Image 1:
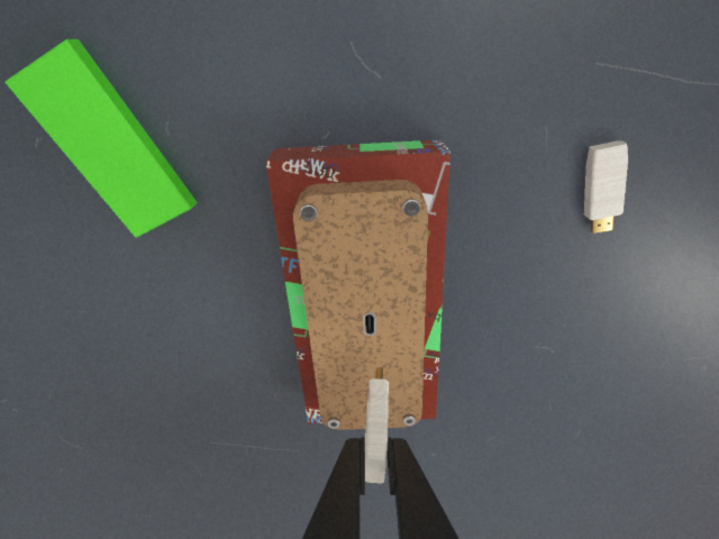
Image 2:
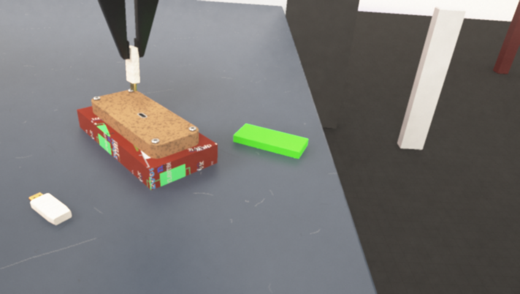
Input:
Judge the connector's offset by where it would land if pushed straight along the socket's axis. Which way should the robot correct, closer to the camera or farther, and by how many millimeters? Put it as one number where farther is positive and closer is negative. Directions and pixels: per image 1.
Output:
-5.8 mm
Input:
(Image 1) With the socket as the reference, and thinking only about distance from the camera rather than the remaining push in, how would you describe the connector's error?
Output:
Further from the camera than the target
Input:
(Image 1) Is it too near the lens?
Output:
No
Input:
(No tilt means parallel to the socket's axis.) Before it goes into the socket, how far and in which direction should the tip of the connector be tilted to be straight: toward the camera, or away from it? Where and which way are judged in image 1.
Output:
4° away from the camera
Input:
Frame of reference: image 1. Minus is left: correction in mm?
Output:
-2.5 mm
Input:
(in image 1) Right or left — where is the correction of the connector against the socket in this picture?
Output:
Left
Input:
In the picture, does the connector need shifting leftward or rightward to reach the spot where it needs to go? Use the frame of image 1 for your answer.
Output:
It needs shifting leftward.
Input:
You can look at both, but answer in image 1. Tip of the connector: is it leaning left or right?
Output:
Right.
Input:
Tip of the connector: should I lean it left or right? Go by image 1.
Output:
Left.
